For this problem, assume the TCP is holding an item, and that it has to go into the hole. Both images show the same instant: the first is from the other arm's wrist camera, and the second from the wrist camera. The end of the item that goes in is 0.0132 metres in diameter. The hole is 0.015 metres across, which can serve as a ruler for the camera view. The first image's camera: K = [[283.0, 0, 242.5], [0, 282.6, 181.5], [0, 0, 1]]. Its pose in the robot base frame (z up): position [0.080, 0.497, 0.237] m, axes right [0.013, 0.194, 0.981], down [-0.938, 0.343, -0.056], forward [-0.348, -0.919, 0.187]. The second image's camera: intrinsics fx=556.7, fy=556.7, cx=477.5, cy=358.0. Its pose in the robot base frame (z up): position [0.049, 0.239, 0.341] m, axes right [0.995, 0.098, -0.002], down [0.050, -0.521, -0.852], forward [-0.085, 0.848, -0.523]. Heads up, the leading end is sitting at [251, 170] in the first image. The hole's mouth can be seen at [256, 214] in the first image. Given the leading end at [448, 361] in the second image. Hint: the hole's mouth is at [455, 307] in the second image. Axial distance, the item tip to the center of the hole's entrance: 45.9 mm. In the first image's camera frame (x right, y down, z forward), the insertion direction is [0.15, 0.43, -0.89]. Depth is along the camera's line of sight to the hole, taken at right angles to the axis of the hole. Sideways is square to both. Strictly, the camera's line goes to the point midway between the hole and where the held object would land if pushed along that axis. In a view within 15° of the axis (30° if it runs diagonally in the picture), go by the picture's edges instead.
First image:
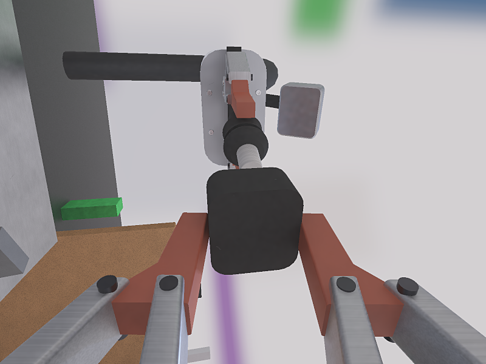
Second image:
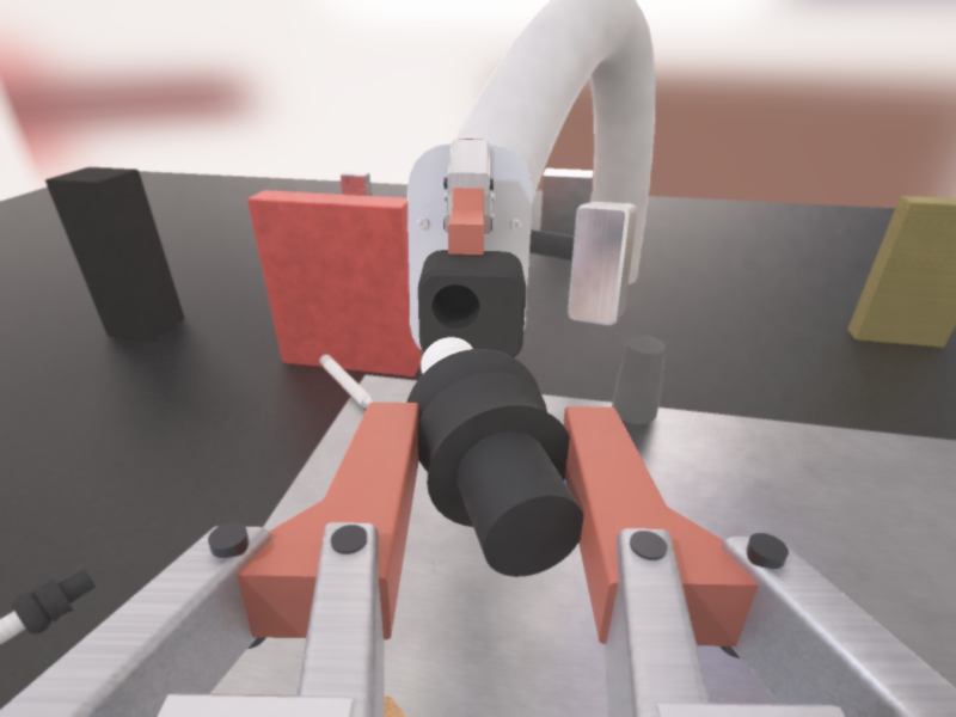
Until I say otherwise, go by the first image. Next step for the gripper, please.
Tilt the item's back end 6.1° left and 15.2° to the far side, pivoting on its leading end. Shift the item 5.7 mm left and 2.2 mm to the near side. Then guide it straight in.
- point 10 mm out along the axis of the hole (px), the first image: [252, 202]
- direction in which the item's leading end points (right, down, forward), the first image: [0.13, 0.67, -0.73]
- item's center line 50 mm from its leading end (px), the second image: [520, 507]
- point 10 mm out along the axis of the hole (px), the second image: [454, 320]
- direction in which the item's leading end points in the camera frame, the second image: [-0.28, -0.46, 0.84]
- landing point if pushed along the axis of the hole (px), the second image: [455, 288]
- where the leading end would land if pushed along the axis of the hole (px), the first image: [270, 214]
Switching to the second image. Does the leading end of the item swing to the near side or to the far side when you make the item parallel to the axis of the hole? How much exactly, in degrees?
near side, 2.1°
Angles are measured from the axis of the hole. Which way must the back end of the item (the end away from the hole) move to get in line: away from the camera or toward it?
Away from the camera
